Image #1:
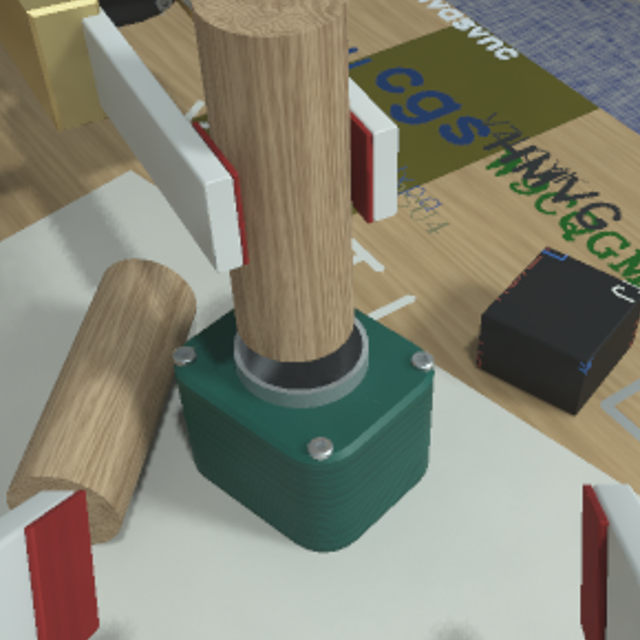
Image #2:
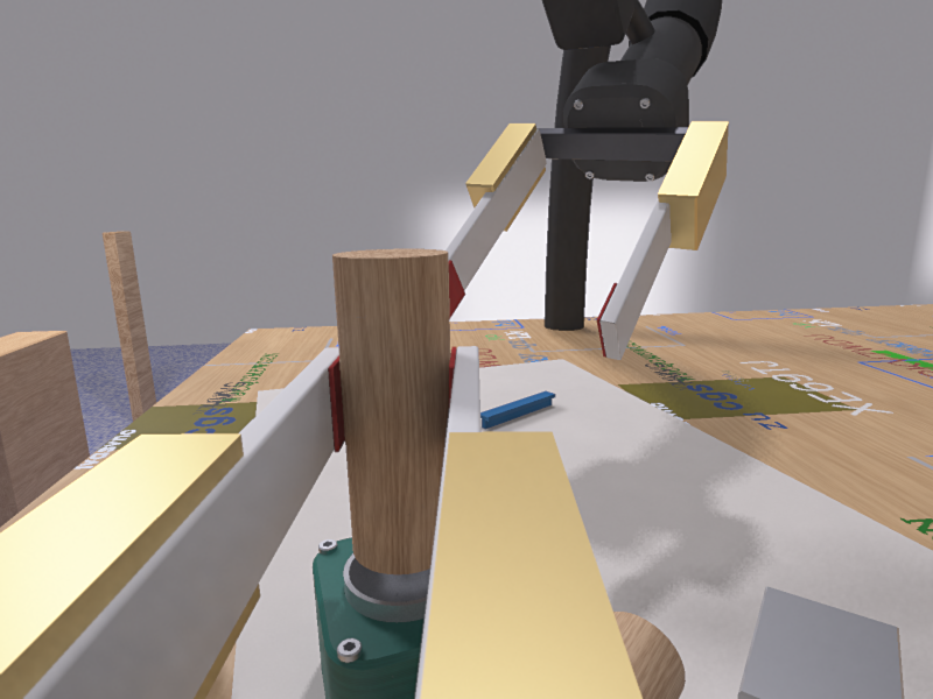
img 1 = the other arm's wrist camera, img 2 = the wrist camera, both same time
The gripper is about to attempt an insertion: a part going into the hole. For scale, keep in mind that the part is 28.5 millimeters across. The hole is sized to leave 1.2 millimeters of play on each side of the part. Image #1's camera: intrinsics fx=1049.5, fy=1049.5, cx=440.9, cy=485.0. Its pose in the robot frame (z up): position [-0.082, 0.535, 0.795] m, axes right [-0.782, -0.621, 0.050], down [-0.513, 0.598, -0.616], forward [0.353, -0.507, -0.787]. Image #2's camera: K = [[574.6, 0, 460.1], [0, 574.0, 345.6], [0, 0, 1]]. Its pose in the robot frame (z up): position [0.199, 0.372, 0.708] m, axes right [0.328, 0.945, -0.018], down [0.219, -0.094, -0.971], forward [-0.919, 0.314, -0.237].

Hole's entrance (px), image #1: [301, 344]
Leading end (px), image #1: [295, 320]
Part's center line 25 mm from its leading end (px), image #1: [289, 239]
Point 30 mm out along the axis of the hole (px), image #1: [294, 250]
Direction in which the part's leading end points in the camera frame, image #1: [-0.05, 0.62, 0.79]
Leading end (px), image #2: [404, 543]
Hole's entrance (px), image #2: [403, 565]
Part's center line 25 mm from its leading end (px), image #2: [400, 461]
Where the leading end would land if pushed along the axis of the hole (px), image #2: [405, 567]
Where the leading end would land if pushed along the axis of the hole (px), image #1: [297, 343]

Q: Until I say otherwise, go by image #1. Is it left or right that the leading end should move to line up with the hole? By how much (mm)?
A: 1 mm right

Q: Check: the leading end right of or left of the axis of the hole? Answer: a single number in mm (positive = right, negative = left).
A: -1

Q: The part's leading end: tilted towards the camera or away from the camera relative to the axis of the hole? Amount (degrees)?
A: 0°

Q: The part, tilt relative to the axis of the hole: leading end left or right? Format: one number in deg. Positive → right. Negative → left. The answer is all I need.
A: 0

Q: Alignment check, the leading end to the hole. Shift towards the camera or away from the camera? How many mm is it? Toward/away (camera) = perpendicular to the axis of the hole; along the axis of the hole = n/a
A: 0 mm

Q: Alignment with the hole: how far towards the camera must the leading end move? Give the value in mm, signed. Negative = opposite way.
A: 0
